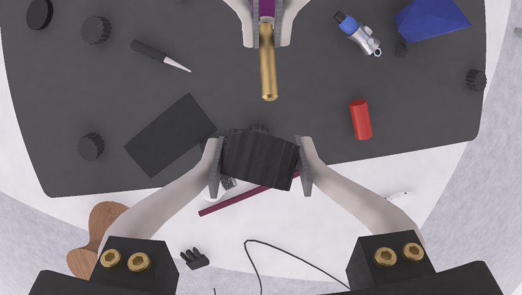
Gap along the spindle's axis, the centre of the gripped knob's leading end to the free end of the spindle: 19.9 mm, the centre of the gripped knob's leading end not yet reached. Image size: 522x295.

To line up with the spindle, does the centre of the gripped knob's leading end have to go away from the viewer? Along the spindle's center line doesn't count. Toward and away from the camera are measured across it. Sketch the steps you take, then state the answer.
Leading end at (265, 138), spindle at (270, 99)
Gap along the axis ≈ 19.9 mm
Pushed straight on, it lands at (262, 93)
Its miss has a component of 6.0 px toward the viewer
Scale that way ≈ 0.68 px/mm
Offset = 6.0 / 0.68 = 8.8 mm
So: Yes

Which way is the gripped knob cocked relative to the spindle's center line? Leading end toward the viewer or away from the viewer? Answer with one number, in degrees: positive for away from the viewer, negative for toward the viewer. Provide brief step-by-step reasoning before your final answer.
If it were straight, the gripped knob would be seen about 81° from end-on
It's seen about 83° from end-on
Its rear end leans 83 - 81 = 2° away from the viewer, so its leading end points toward the viewer
So: -2

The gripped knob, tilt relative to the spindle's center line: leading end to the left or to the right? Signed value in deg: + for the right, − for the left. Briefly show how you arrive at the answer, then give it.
Leading end at (265, 138)
10 mm back along its center line: (259, 162)
If it were straight, that would be at (266, 162)
The difference has a component of 7.5 px to the left
At about 2.41 px/mm, that's 7.5 / 2.41 = 3.1 mm
Its rear end leans asin(3.1 / 10) = 18° that way, so its leading end points to the right
So: 18
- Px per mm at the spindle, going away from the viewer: 0.6
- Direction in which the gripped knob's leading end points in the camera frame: [0.26, -0.96, 0.08]
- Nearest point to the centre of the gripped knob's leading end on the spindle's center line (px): (272, 141)
